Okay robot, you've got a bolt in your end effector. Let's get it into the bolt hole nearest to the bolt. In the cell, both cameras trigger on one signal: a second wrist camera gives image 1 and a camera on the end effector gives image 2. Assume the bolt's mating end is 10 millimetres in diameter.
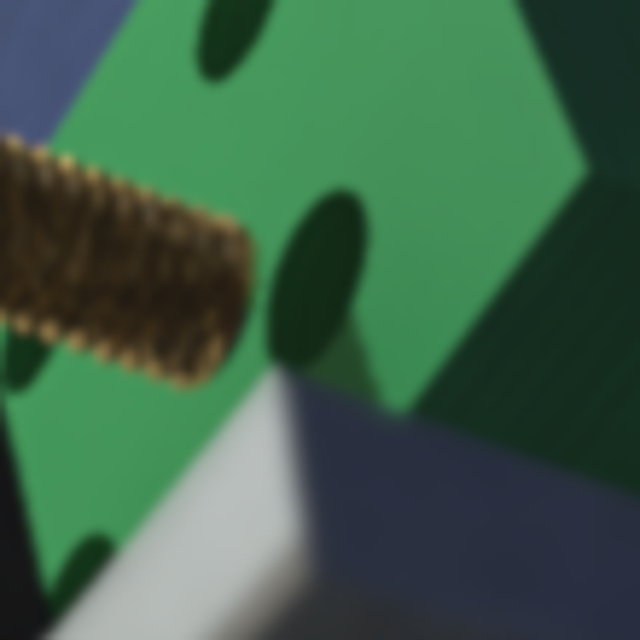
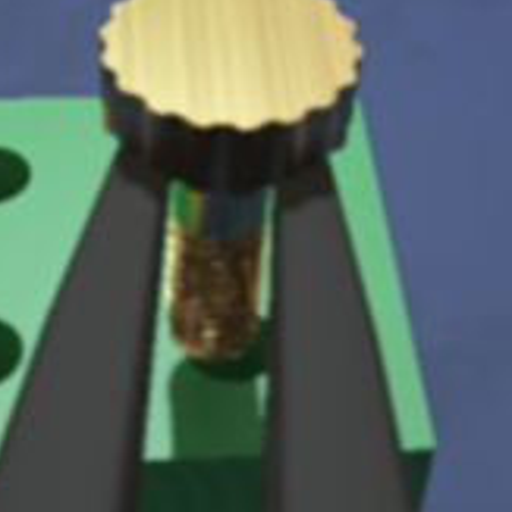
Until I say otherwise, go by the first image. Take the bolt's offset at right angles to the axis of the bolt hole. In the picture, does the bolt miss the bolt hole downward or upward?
It misses downward in the picture.

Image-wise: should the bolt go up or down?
Up

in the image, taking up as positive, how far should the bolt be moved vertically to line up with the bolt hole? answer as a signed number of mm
+3.3 mm
